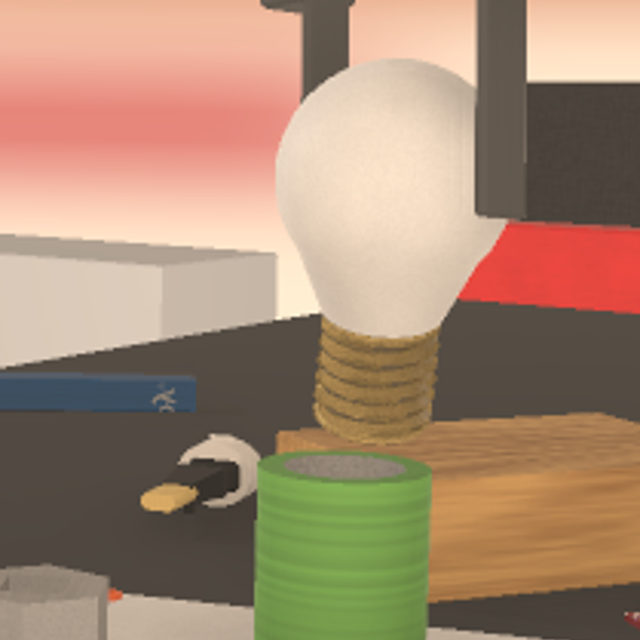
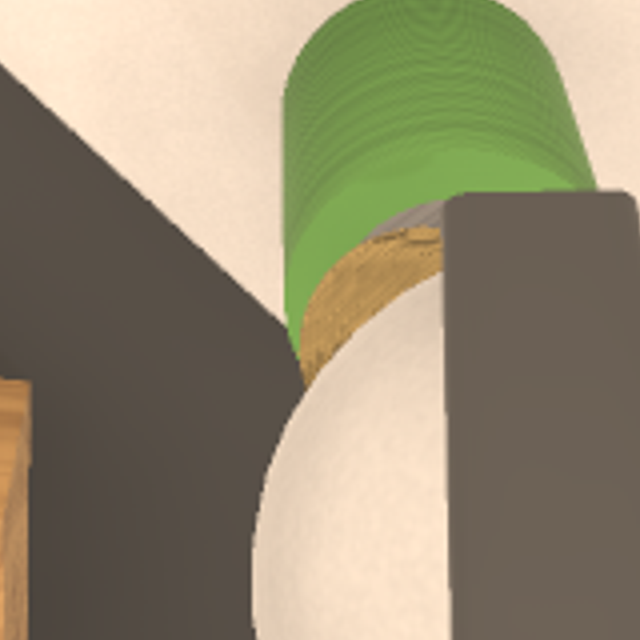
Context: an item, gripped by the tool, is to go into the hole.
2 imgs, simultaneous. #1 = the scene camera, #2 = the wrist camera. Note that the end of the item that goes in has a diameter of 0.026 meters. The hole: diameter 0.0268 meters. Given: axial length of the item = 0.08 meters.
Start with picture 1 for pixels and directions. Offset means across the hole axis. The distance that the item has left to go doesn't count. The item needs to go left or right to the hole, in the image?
Left
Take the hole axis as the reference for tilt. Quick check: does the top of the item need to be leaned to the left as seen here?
Yes.
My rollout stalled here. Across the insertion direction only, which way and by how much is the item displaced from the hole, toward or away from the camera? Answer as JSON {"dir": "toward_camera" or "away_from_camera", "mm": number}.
{"dir": "away_from_camera", "mm": 1}
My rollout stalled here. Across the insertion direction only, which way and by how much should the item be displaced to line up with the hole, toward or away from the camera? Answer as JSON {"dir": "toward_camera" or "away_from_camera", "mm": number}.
{"dir": "toward_camera", "mm": 1}
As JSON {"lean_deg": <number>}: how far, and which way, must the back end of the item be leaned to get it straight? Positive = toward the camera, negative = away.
{"lean_deg": -19}
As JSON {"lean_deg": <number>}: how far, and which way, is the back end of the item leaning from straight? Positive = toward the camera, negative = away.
{"lean_deg": 19}
